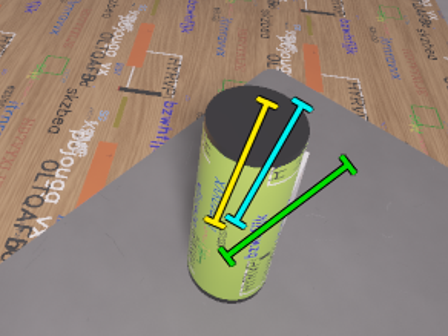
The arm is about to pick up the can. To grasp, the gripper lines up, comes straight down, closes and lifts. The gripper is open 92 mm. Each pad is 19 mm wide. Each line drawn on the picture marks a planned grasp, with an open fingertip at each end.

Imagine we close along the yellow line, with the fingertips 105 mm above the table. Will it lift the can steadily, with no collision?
Yes
